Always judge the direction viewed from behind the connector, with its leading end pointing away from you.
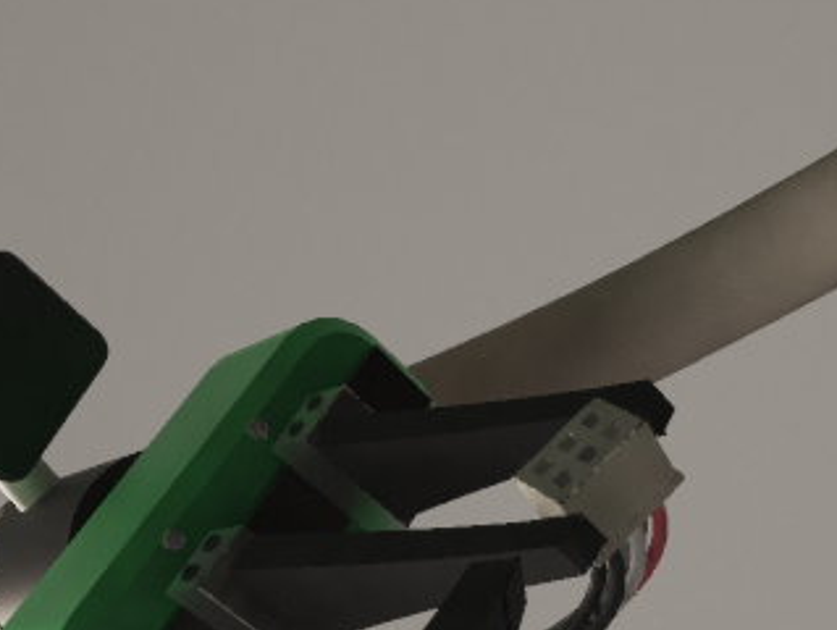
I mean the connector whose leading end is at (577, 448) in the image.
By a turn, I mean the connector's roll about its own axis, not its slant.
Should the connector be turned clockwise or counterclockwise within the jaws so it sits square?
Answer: clockwise
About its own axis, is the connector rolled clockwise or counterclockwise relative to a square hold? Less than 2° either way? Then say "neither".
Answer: counterclockwise
